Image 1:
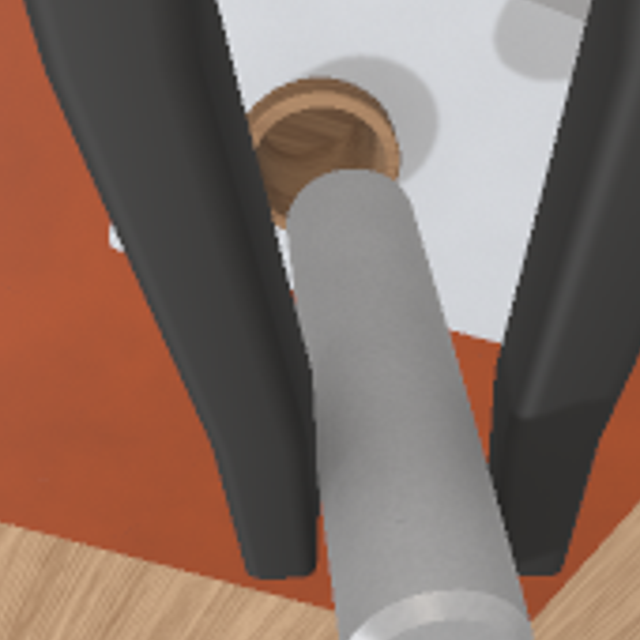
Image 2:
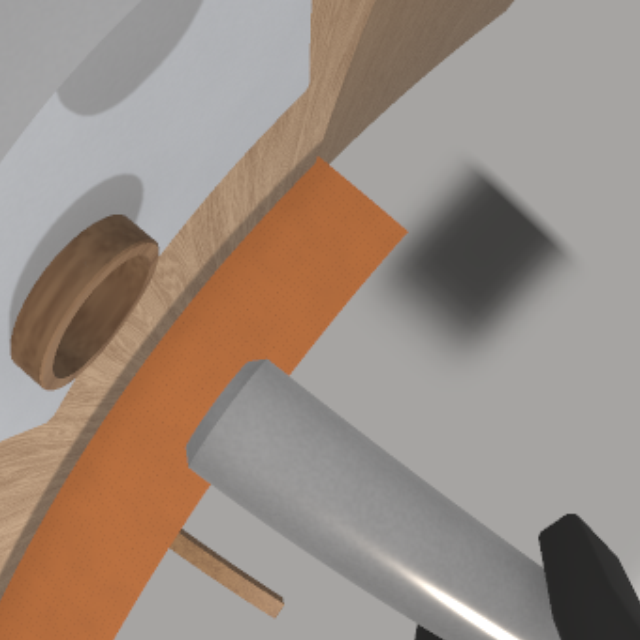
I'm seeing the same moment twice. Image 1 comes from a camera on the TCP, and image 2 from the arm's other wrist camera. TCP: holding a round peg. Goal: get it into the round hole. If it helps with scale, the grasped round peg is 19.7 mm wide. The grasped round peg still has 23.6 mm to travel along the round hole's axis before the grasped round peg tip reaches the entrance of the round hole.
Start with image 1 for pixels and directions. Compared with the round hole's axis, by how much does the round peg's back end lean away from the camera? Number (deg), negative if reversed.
0.0
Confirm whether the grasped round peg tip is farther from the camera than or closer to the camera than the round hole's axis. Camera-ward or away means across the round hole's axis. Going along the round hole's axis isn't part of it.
Closer
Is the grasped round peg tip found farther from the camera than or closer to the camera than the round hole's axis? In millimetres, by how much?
2.5 mm closer
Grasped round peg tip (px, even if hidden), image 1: [349, 218]
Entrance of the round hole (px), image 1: [319, 166]
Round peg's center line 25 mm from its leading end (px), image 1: [367, 307]
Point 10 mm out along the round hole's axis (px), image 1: [324, 194]
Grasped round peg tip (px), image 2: [217, 404]
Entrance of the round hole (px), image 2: [102, 317]
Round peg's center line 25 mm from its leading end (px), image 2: [349, 503]
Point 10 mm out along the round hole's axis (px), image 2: [148, 355]
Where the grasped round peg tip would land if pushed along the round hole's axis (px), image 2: [99, 308]
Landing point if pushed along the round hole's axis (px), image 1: [334, 151]
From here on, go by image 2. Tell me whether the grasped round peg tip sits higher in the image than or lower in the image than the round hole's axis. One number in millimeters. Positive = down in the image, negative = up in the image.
-0.7
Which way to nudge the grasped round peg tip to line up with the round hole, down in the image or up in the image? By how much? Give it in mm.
0.7 mm down
